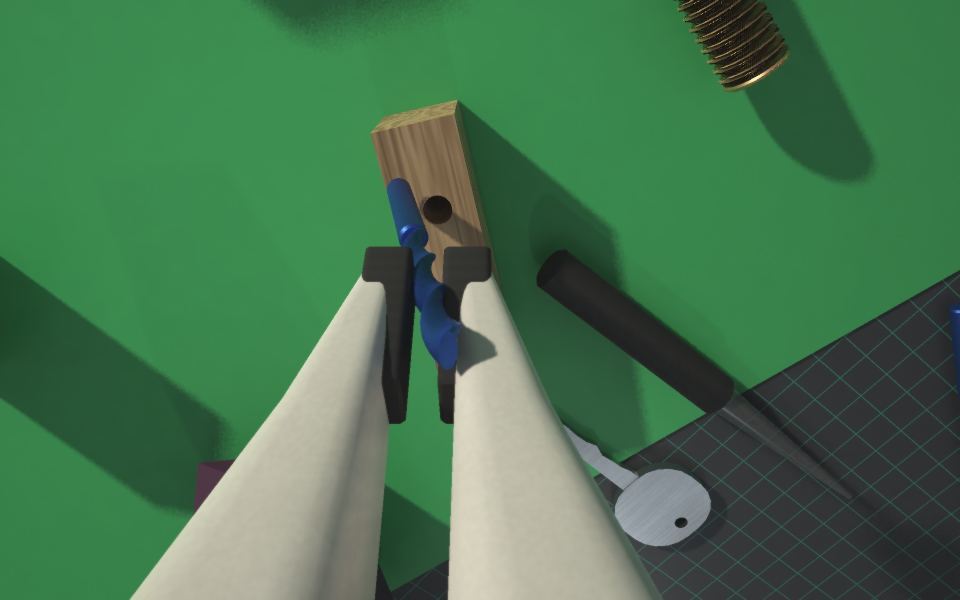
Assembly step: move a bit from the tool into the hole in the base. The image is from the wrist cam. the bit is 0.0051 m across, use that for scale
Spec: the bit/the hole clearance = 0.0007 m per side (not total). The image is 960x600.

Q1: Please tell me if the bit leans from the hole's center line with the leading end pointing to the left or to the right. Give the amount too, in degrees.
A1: left, 10 degrees

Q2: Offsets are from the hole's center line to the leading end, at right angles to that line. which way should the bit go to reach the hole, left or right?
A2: right

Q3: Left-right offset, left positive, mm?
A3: 9.4 mm

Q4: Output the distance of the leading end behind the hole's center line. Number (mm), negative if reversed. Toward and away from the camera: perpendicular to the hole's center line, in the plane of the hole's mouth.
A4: -2.7

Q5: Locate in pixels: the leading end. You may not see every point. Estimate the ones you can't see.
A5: [398, 189]

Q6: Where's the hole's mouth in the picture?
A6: [437, 210]

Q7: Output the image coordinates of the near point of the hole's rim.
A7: [442, 196]

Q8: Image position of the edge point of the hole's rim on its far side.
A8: [433, 223]

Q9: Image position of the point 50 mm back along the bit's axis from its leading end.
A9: [424, 272]

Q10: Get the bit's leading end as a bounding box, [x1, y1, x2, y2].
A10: [389, 179, 408, 198]

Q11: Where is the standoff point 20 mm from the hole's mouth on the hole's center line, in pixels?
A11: [431, 238]

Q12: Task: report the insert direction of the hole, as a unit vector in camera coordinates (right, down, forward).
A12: [0.00, -0.38, 0.92]

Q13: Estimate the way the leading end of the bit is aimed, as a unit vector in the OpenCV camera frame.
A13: [-0.18, -0.38, 0.91]

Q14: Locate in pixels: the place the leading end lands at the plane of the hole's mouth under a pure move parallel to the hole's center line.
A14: [400, 185]
